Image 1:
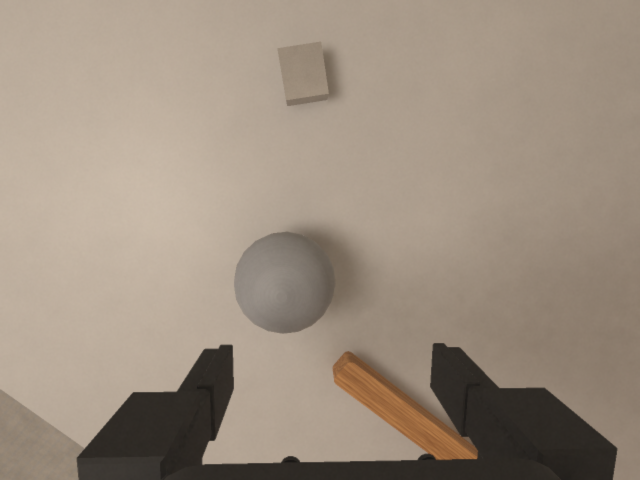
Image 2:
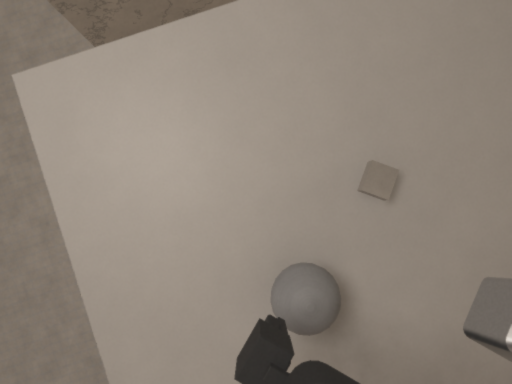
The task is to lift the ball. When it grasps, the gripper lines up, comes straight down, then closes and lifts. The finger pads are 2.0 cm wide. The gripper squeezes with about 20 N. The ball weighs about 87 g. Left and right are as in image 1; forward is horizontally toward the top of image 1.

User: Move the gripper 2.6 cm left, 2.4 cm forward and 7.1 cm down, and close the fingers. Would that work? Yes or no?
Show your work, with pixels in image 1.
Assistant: Open fingertips: [214, 279] and [356, 279]
Their height above the table: 2.6 cm
Way in: clear.
The fingers overlap it by 3.9 cm from their tips.
Width at the pads: 6.5 cm
Once gripped, the pads press on it head-on.
Weight: about 87 g
Center of mass: [285, 281], 0.1 cm horizontally from the middle of where it's gripped
The pads can hold that.
Answer: Yes
